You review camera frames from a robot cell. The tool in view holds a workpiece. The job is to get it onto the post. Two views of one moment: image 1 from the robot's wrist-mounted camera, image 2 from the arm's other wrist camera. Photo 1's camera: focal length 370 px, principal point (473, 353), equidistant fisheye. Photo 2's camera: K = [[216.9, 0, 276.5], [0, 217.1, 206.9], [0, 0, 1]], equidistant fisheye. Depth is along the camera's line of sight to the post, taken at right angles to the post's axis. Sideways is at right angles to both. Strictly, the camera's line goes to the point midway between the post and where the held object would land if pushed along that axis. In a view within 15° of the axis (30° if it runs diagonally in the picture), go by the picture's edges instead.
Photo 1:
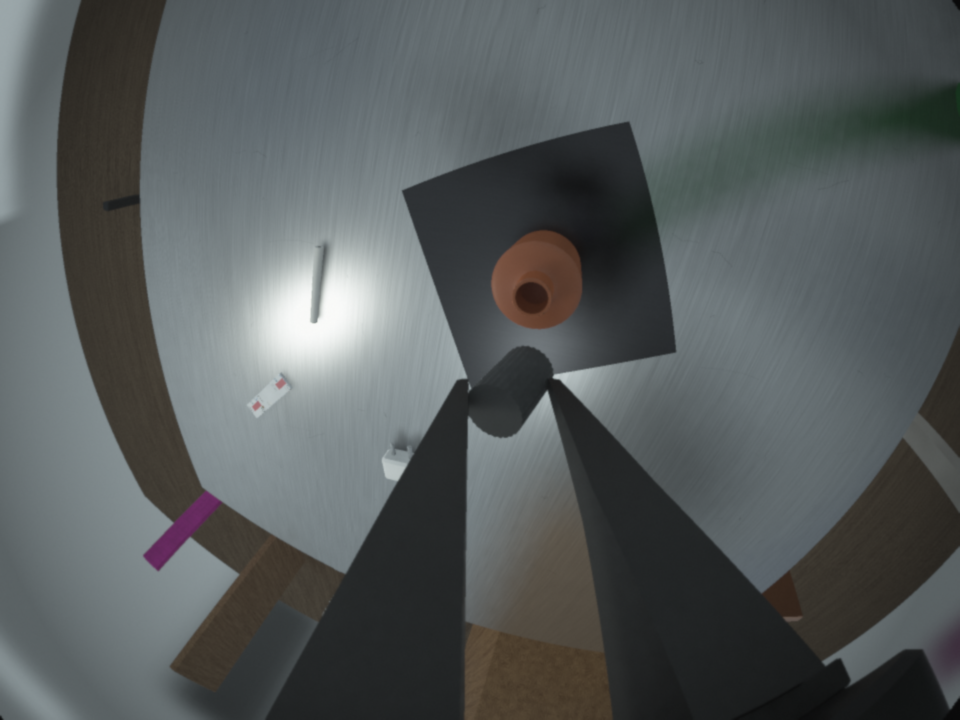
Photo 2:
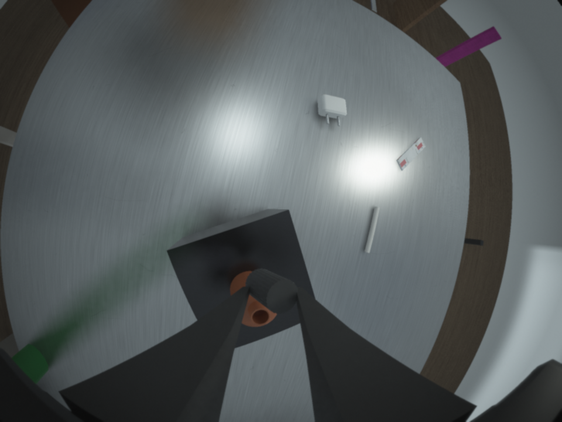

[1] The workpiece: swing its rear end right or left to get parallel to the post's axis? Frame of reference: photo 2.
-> left
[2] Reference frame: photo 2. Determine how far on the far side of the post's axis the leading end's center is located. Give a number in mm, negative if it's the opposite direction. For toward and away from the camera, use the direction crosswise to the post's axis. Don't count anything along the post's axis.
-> -25.0
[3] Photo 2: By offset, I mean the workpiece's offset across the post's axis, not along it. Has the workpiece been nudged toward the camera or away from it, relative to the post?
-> Toward it
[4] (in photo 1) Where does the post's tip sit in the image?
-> (531, 298)
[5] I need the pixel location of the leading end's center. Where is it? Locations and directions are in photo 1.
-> (528, 370)
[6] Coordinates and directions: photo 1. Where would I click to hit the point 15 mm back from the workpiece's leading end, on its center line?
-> (511, 390)
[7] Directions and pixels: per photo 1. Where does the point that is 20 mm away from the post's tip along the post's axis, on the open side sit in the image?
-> (523, 317)
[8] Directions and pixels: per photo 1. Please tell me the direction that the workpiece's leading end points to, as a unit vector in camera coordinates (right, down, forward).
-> [0.50, -0.42, 0.76]
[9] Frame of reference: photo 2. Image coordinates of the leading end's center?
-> (259, 283)
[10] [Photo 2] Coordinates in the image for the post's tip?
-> (260, 317)
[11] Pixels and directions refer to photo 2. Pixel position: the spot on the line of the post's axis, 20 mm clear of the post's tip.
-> (267, 331)
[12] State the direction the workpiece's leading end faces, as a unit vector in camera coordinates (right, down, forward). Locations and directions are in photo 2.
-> [-0.50, 0.04, 0.87]
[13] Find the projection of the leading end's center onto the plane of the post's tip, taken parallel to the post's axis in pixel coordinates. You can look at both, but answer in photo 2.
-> (258, 281)
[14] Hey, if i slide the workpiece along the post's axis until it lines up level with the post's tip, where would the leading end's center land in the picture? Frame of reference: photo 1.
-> (529, 366)
